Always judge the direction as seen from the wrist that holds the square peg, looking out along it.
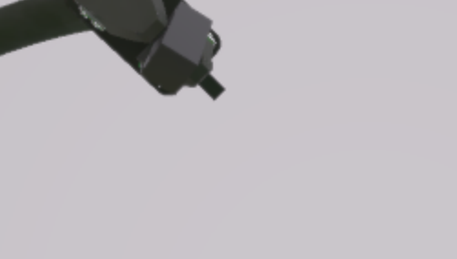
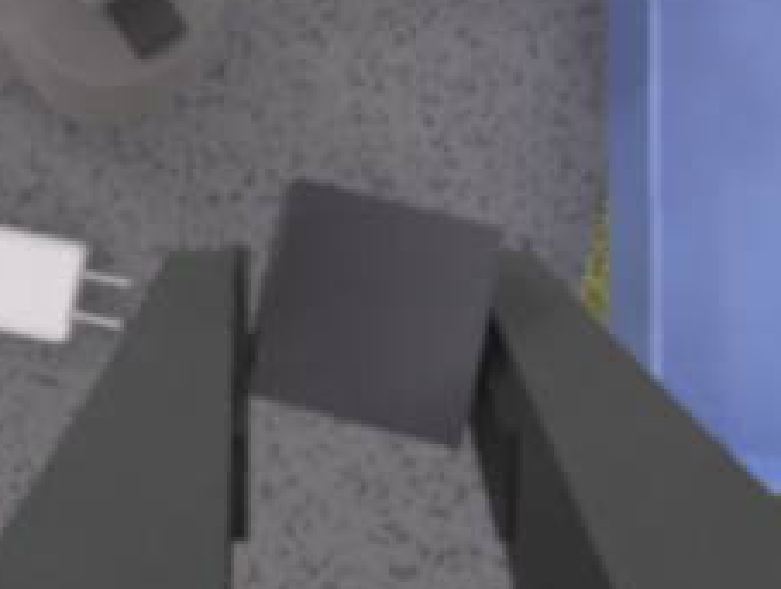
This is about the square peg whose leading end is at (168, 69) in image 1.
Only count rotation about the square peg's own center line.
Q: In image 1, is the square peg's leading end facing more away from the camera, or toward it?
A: Toward
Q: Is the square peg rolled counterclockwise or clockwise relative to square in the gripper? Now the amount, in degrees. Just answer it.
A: Clockwise, 14 deg
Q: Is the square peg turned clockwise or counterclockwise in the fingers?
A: Clockwise
